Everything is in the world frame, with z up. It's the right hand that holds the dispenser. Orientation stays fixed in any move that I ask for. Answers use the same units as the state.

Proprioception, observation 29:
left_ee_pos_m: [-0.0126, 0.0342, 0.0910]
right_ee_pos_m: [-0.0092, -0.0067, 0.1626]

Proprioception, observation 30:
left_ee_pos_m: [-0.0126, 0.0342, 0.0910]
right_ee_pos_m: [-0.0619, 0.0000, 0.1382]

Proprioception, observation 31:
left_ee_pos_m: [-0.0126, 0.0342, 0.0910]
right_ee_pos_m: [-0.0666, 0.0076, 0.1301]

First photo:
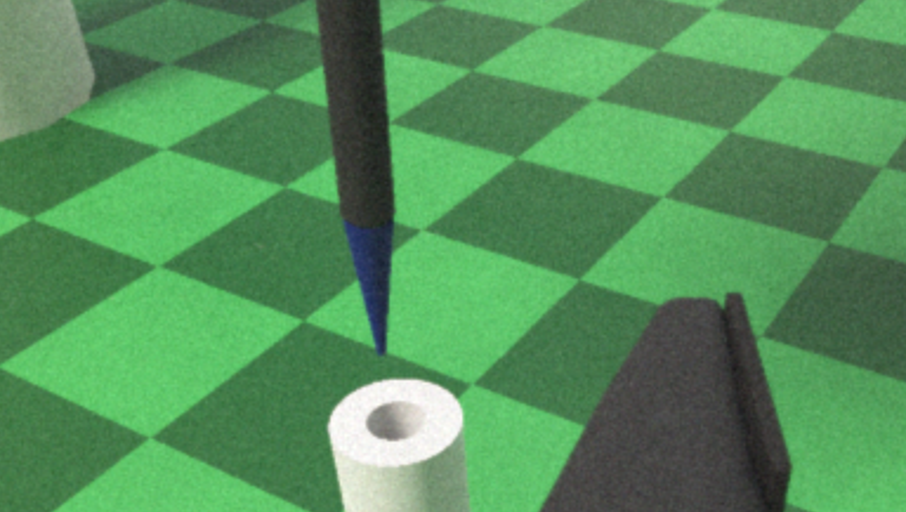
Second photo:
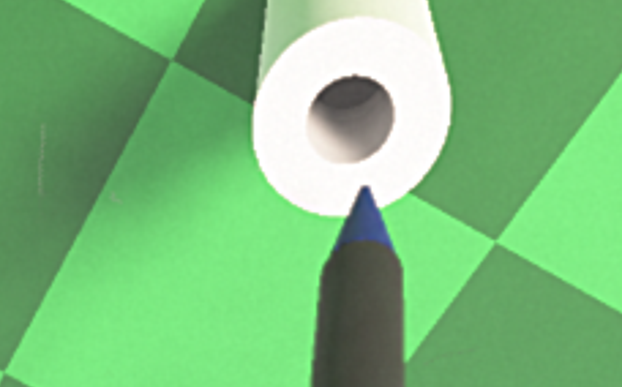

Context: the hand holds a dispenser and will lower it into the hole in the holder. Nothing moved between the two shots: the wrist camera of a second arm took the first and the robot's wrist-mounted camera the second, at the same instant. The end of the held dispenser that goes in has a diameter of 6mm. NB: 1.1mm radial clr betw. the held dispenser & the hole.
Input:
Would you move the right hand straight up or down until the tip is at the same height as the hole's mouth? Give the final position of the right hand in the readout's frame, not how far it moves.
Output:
[-0.0666, 0.0076, 0.1218]
